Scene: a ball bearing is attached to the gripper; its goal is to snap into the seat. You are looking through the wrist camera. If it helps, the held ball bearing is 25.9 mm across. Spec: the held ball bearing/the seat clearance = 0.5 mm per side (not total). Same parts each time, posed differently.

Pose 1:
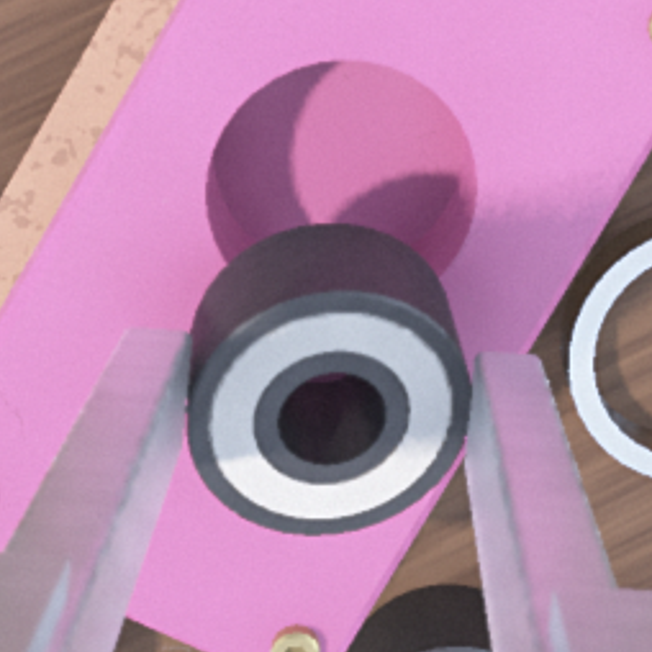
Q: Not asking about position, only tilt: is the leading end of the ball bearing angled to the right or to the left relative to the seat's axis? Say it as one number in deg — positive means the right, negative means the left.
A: -3
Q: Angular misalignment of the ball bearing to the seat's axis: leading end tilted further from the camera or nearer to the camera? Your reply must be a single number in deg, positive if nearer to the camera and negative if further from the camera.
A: 8
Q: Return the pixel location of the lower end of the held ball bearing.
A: [322, 339]

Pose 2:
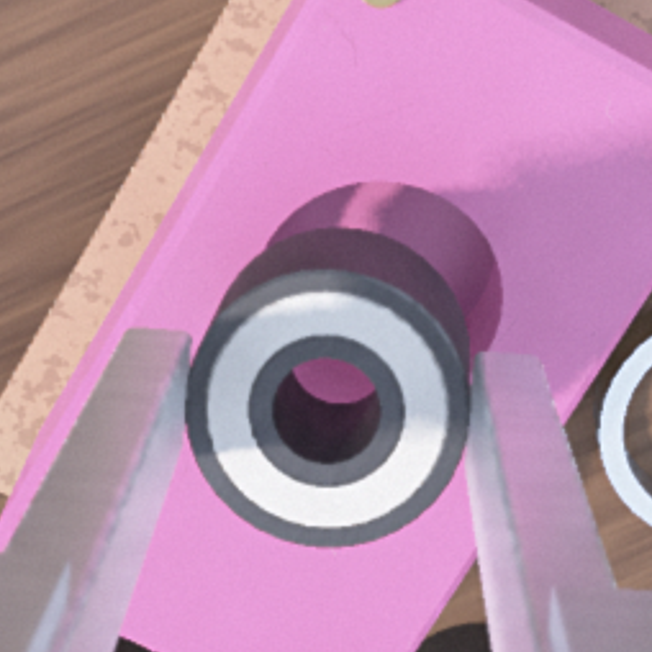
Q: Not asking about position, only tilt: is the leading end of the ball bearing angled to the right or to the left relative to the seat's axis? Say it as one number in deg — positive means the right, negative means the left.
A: 4
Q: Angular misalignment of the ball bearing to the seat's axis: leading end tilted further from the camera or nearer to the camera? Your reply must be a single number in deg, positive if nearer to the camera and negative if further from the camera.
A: -6
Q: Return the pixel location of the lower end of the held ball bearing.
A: [339, 355]

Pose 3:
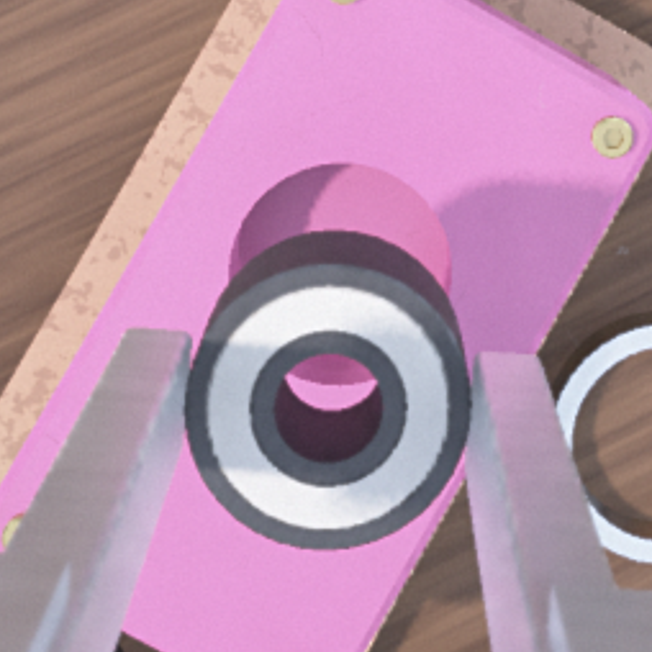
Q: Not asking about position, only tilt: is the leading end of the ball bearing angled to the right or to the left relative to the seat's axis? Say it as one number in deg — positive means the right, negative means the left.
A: 0
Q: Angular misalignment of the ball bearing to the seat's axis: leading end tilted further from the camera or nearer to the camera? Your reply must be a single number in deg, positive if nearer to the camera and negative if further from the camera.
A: 0
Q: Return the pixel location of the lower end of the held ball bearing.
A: [332, 360]

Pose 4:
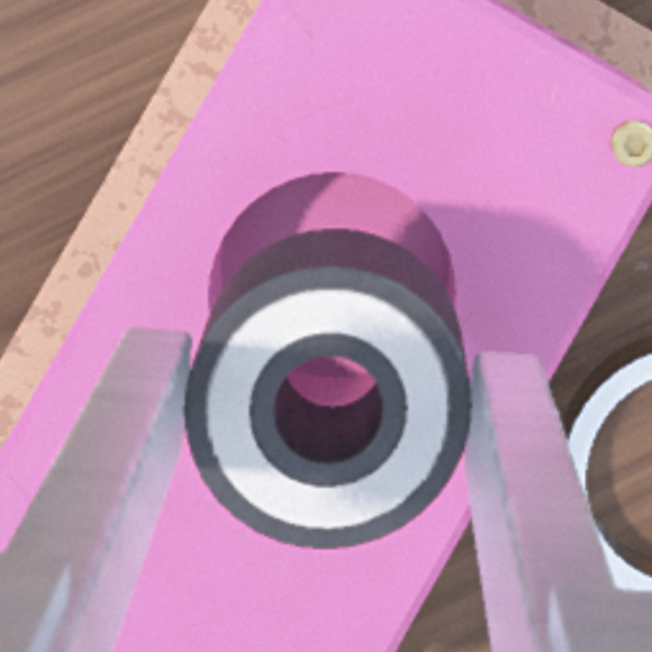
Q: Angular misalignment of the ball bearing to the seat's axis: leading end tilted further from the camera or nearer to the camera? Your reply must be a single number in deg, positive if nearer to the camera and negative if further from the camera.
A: 2
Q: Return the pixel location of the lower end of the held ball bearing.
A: [333, 357]

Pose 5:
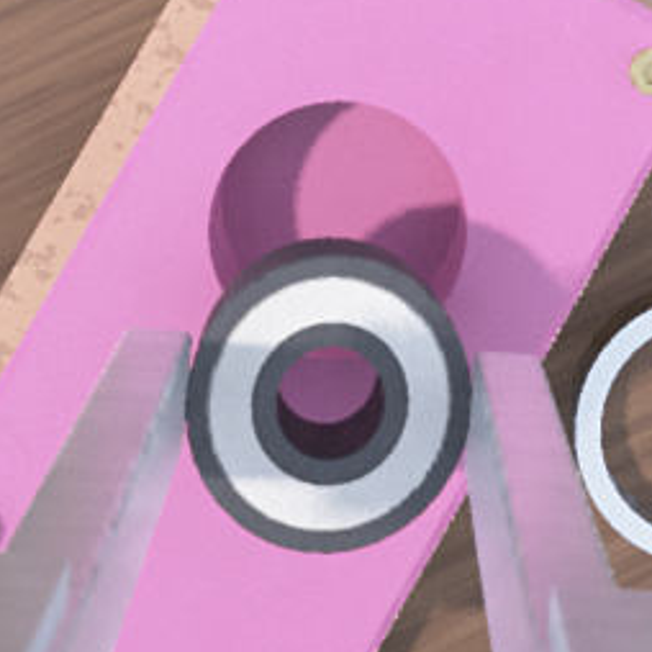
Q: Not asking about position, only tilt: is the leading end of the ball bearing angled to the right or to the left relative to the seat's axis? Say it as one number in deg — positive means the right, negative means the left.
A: -3
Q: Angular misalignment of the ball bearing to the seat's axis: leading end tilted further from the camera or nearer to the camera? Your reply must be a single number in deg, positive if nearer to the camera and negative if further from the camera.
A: -8
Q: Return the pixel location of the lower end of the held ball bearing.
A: [326, 370]

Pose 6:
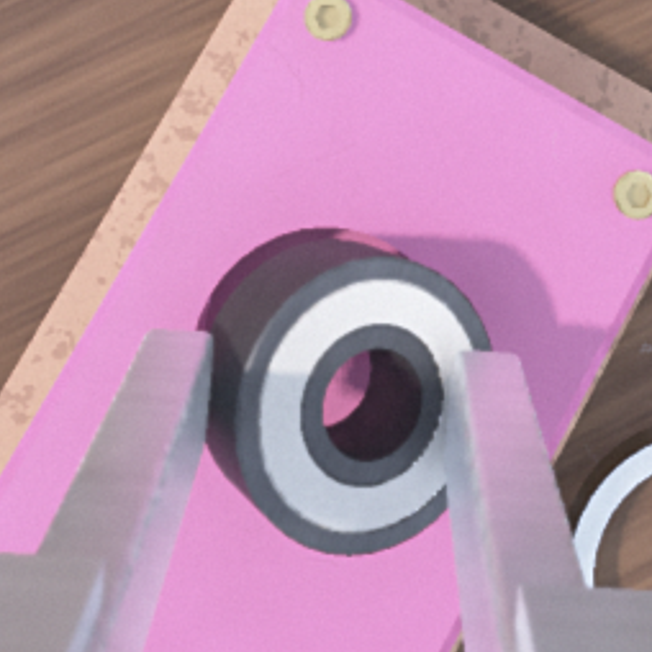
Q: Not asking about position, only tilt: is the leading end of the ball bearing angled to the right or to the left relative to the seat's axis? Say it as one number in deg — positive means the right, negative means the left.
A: -24
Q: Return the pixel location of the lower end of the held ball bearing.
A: [324, 374]
